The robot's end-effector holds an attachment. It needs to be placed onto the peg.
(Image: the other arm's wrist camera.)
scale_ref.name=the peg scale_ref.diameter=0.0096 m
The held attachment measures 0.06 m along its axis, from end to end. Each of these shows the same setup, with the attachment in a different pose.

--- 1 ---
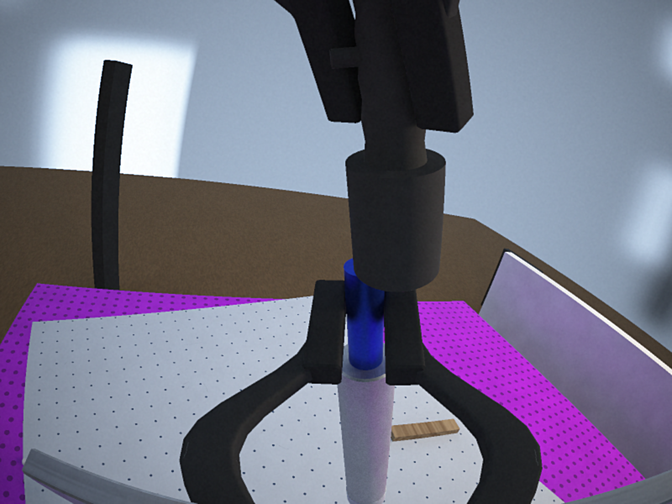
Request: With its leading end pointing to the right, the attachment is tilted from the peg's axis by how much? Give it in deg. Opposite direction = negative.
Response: 1.2

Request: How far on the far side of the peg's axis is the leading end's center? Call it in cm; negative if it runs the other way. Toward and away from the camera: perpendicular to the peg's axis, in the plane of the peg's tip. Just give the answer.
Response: -0.40
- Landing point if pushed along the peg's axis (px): [396, 274]

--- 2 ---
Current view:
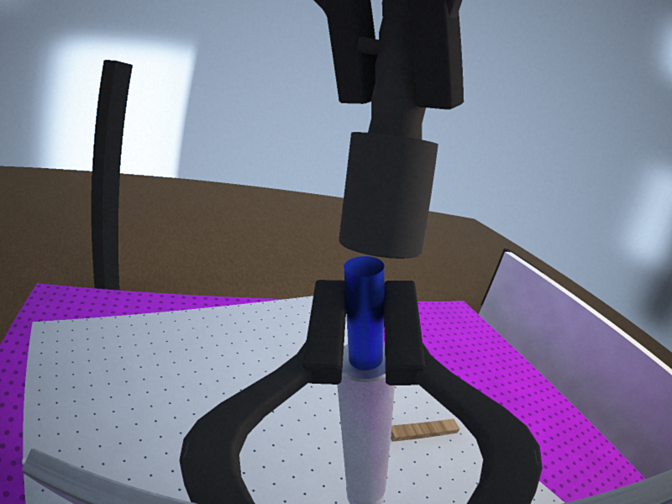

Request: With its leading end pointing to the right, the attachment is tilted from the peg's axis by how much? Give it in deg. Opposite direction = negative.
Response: -8.6

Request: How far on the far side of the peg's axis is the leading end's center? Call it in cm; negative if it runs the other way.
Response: -0.02
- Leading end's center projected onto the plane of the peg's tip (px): [380, 266]

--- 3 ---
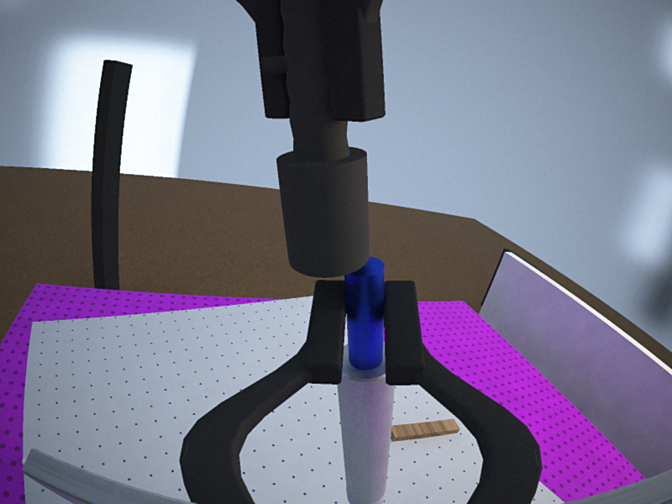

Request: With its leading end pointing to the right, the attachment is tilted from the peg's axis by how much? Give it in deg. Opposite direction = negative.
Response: -0.1

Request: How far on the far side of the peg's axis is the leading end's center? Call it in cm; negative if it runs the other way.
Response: 0.16
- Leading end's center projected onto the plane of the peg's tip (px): [329, 264]

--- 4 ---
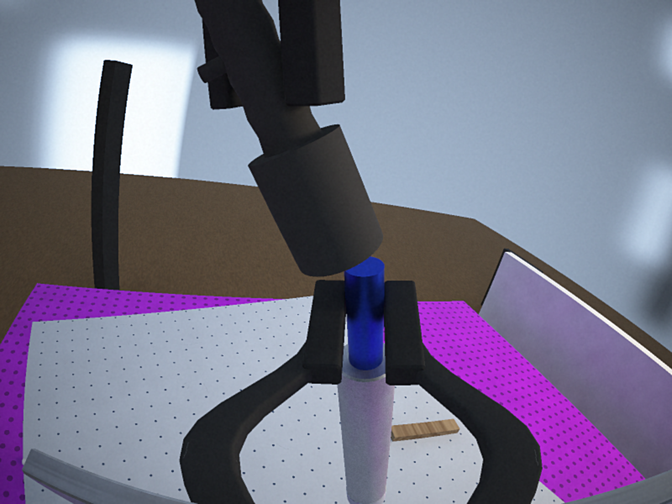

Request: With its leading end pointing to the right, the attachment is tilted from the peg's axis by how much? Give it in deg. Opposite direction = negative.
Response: 18.6

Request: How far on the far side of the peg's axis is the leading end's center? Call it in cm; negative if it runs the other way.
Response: -0.58
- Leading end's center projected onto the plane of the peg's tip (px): [342, 280]

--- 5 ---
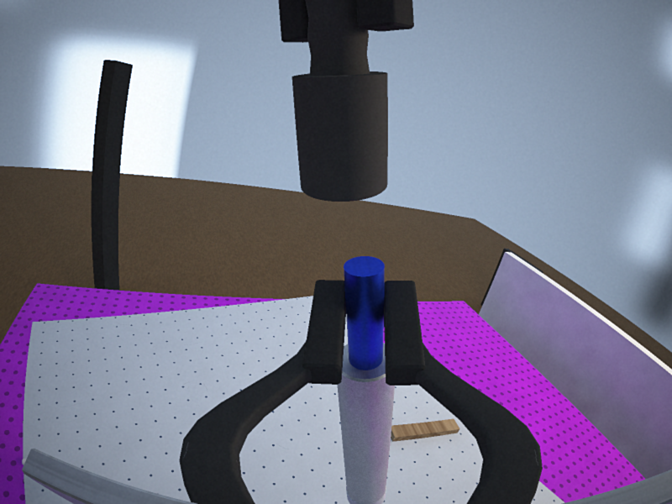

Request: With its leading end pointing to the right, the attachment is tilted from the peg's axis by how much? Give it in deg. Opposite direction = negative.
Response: -1.0

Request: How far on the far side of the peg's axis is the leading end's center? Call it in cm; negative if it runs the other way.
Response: 0.31
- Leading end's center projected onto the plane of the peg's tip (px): [348, 260]

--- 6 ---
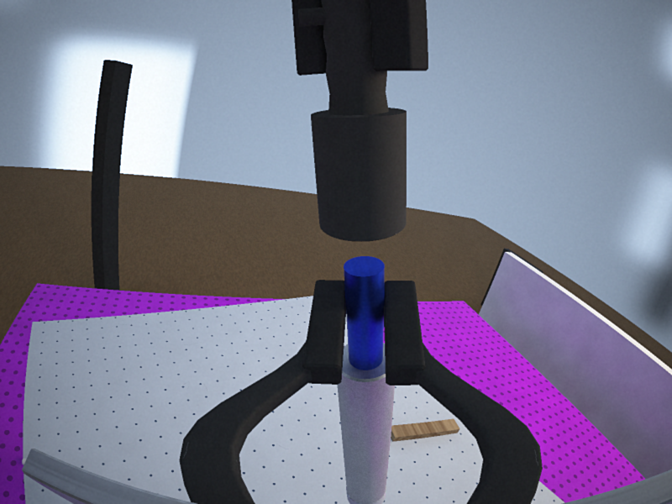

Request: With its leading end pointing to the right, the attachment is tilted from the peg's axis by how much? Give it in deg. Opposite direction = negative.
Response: 0.0

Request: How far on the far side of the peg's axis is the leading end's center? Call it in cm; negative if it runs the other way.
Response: 0.00
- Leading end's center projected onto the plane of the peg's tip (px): [364, 265]
